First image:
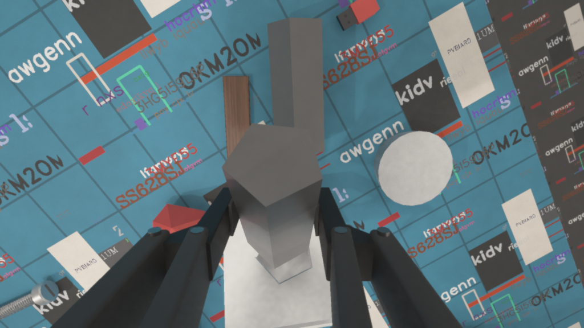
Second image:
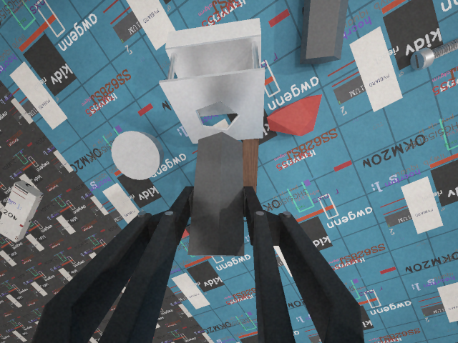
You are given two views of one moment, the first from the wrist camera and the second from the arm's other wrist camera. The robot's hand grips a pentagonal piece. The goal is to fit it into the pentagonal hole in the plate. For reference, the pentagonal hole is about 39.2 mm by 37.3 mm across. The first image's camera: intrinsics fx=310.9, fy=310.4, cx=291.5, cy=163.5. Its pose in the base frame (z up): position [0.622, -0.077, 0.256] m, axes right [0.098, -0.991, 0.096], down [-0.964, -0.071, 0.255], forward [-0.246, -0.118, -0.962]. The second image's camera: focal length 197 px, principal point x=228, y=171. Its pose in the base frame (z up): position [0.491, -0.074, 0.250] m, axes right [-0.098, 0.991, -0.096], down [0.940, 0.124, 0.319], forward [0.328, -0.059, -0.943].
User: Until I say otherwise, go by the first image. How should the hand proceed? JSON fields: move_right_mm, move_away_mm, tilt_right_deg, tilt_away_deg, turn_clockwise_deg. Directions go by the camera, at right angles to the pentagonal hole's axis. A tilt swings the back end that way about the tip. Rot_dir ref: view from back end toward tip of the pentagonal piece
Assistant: {"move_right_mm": 2.9, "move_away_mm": -2.5, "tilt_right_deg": -1, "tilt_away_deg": 0, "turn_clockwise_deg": 3}
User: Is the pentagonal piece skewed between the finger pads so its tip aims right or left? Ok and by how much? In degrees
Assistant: Left, 1°
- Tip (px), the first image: x=279, y=236
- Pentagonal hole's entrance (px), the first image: x=285, y=252
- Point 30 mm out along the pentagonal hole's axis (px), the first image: x=284, y=239
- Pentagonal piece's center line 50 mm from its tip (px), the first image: x=277, y=204
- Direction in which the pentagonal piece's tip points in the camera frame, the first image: [-0.01, 0.53, 0.85]
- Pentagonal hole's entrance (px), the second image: x=217, y=117
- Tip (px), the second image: x=220, y=145
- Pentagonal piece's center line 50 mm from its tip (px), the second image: x=218, y=198
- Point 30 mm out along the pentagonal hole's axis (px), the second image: x=216, y=144
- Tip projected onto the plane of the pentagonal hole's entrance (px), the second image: x=220, y=119
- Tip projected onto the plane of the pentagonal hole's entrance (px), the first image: x=280, y=249
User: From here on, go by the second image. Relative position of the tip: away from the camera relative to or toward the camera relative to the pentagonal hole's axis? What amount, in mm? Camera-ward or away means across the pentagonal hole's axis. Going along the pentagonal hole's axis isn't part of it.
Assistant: Away, 2 mm
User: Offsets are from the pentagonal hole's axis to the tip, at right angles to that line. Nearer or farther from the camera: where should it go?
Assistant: nearer
